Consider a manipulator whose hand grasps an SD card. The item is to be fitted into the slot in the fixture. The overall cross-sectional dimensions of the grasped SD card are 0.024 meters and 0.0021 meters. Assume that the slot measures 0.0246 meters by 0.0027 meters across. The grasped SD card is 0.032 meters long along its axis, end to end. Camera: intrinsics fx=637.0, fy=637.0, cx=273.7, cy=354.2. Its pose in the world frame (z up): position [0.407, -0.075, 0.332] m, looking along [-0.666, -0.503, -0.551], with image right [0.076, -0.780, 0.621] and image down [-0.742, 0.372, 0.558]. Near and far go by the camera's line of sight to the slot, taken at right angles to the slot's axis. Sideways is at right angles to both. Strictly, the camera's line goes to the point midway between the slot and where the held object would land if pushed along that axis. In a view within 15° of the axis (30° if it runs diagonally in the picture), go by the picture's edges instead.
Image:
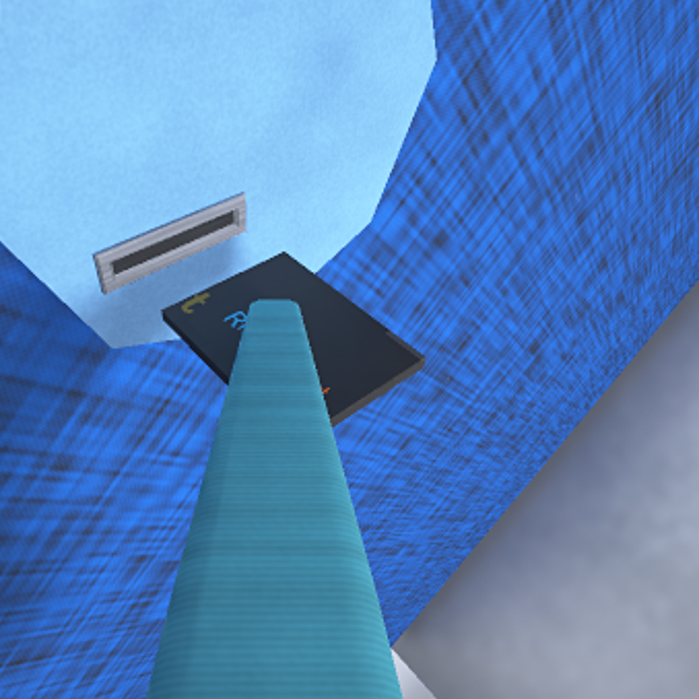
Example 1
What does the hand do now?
It's lined up and straight, so slide it straight in.

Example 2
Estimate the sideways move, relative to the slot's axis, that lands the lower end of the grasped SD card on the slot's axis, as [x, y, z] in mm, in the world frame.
[-0.2, -0.1, 0.0]

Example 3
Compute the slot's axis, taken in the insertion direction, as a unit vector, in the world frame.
[0.00, 0.00, -1.00]

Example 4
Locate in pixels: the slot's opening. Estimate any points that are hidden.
(178, 243)

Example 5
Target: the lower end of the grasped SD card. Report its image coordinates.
(225, 283)

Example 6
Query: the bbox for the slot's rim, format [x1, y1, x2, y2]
[113, 212, 236, 277]

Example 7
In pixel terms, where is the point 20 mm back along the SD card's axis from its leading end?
(305, 353)

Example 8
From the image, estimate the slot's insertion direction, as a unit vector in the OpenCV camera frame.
[-0.62, -0.56, 0.55]

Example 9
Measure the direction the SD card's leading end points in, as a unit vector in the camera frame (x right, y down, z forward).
[-0.62, -0.56, 0.55]

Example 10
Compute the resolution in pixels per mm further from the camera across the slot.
4.3

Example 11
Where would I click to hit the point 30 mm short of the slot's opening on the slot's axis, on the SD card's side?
(287, 337)

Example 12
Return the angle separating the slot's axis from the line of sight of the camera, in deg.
43.8

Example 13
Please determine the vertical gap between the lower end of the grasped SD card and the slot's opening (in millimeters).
14.3

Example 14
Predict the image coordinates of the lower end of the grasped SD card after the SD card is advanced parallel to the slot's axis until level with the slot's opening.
(178, 242)

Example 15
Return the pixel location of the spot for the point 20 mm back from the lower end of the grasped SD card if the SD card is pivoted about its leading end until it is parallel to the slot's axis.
(306, 352)
